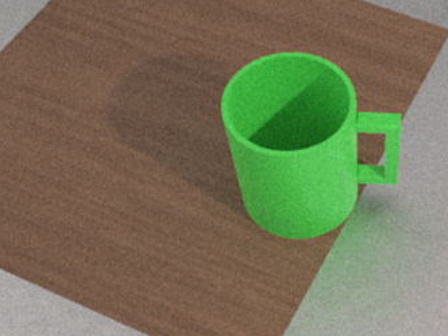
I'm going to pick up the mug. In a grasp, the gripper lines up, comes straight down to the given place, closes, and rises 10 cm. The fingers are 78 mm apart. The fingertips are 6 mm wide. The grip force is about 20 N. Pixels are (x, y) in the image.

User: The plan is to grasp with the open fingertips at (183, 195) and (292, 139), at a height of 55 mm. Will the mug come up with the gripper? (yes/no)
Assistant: yes
